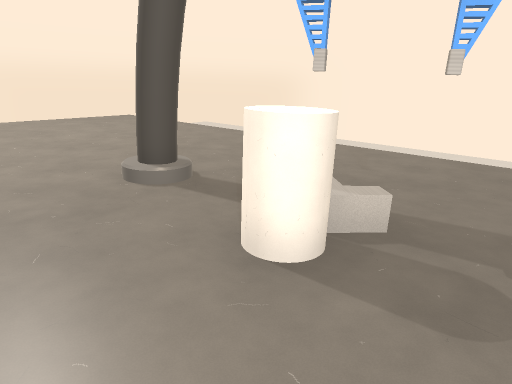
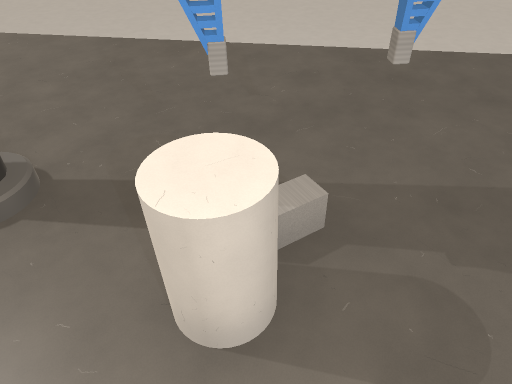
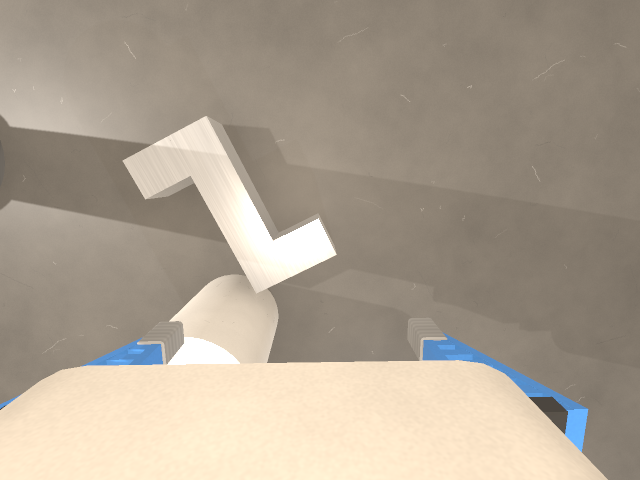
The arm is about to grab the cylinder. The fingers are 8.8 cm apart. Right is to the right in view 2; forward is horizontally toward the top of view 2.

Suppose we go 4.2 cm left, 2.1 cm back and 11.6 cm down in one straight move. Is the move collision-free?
No
